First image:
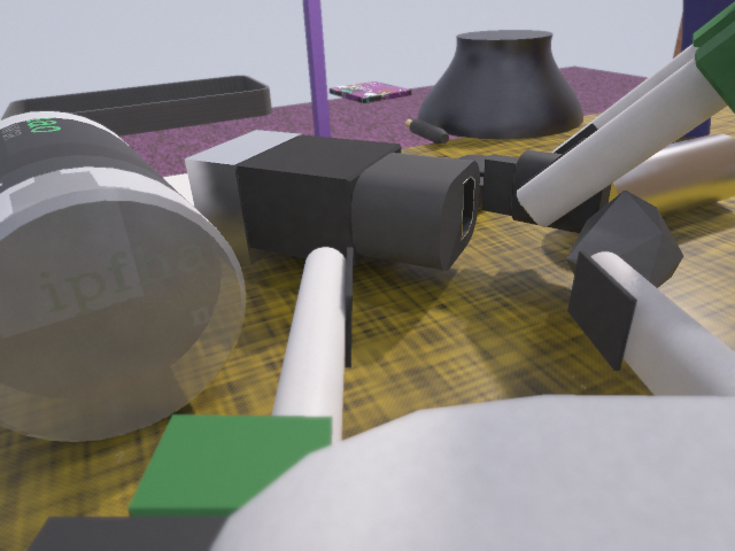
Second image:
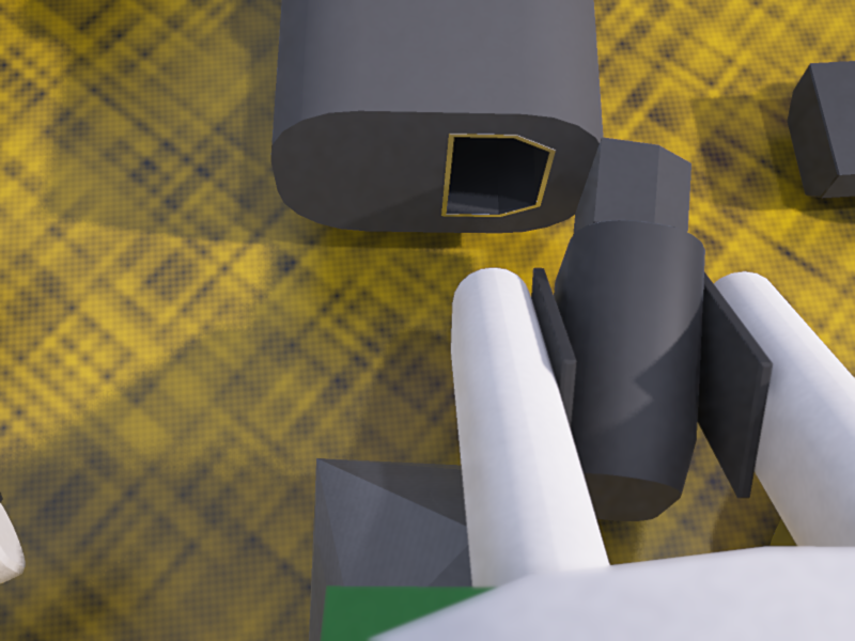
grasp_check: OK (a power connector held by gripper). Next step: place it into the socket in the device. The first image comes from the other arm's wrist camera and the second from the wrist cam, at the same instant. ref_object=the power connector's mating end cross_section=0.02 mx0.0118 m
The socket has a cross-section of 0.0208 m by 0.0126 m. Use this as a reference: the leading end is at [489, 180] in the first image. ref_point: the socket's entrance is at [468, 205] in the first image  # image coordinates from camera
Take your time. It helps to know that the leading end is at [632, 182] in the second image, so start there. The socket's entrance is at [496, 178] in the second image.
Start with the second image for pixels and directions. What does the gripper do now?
Tilt the power connector's rear end 8° right, pivoting on its leading end. Shift the power connector 17.9 mm left and 1.0 mm to the far side. Then guide it straight in.
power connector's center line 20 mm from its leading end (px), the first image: [540, 189]
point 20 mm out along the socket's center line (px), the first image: [524, 213]
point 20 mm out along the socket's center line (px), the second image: [499, 315]
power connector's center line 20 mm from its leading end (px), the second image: [621, 323]
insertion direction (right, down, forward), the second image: [0.00, -0.93, 0.37]
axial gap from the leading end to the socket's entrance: 2.7 mm
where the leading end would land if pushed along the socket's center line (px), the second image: [631, 165]
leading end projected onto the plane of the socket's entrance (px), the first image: [482, 179]
